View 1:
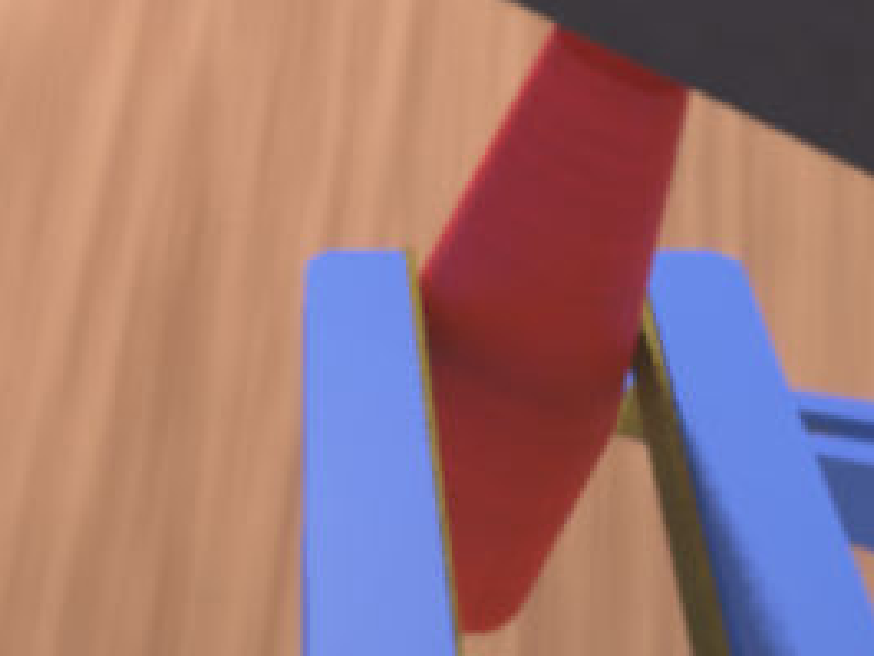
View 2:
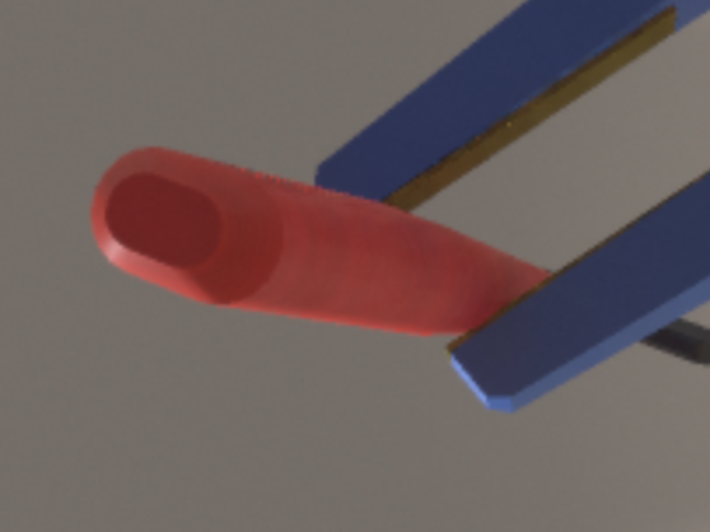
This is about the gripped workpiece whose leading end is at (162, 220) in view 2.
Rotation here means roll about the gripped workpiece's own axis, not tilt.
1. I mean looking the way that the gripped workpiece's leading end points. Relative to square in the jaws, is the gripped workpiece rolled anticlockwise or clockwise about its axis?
clockwise

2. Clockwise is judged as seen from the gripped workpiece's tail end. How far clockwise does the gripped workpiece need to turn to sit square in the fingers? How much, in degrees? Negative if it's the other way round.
-30

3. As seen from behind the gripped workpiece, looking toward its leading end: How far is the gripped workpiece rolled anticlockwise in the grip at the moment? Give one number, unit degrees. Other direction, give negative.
-30

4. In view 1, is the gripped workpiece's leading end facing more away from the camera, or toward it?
away
